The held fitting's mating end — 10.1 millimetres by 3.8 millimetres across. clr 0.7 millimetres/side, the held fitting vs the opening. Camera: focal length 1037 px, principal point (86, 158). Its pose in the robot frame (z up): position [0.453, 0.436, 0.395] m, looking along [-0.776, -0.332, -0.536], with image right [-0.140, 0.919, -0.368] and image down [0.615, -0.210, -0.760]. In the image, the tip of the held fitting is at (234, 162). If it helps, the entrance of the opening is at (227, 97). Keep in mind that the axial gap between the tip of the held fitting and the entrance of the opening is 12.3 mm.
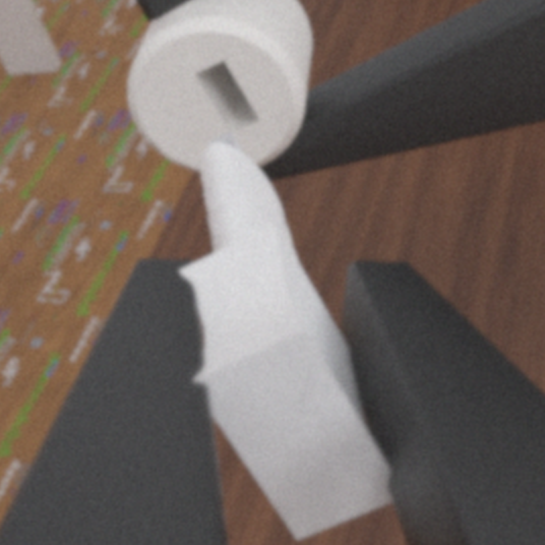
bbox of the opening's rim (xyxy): [194, 60, 260, 133]
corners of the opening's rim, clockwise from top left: (194, 73), (224, 60), (260, 120), (230, 133)
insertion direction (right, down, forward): [0.23, -0.52, 0.82]
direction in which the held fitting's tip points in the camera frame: [0.03, -0.42, 0.91]
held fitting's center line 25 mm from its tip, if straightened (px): (211, 265)
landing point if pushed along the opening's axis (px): (243, 121)
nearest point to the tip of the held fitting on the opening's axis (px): (217, 137)

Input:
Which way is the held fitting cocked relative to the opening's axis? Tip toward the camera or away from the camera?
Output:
away

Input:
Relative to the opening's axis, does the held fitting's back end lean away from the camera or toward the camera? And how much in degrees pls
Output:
toward, 9 degrees

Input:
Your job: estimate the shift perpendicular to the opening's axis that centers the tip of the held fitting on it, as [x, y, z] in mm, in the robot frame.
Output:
[-0.7, -1.3, 4.6]

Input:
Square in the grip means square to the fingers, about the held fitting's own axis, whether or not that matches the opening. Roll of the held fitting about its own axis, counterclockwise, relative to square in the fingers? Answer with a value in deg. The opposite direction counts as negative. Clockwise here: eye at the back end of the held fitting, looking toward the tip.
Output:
31

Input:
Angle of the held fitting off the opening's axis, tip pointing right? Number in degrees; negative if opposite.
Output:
-11

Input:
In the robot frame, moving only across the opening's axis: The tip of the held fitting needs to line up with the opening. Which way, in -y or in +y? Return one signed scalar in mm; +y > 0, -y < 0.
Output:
-1

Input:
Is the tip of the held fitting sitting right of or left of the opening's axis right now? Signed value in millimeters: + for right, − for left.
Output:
3

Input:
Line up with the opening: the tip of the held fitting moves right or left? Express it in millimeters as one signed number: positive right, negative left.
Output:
-3

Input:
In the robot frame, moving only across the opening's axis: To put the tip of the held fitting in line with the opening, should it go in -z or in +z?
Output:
+z

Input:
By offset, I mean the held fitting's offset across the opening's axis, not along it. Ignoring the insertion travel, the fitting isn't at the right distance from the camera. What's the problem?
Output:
It's too far from the camera.

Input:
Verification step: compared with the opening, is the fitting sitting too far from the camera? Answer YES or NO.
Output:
YES

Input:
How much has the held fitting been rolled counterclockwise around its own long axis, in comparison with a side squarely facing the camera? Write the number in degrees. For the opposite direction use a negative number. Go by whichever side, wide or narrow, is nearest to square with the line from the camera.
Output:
15
